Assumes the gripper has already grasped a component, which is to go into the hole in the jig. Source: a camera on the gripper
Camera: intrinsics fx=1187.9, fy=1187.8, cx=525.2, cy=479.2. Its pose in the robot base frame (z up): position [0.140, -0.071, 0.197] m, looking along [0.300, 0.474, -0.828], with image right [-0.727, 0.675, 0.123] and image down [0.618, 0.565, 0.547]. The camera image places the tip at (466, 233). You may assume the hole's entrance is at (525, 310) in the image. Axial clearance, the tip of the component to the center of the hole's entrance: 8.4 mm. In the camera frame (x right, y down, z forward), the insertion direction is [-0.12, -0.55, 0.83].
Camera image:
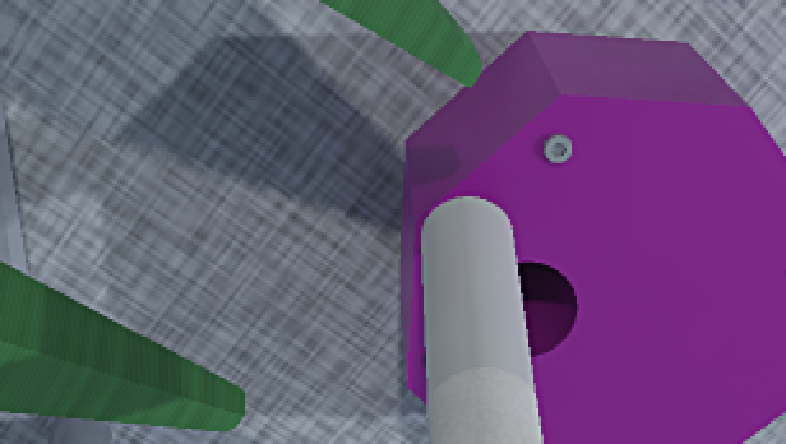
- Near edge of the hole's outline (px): (514, 263)
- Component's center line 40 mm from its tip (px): (481, 396)
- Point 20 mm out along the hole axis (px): (541, 364)
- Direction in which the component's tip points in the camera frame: [-0.09, -0.70, 0.71]
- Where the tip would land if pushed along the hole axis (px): (462, 214)
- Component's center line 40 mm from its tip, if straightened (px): (491, 347)
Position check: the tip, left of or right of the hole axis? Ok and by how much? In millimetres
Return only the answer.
Left, 6 mm
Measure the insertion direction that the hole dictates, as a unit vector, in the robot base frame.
[0.00, 0.00, -1.00]
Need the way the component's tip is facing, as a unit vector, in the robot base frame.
[-0.16, -0.11, -0.98]
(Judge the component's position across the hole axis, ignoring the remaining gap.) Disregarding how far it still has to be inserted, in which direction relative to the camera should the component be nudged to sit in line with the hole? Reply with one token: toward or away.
away
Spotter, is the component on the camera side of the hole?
Yes
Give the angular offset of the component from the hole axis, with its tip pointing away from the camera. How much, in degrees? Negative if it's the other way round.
-10
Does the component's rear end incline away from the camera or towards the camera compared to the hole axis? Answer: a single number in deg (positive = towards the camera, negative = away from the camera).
-10
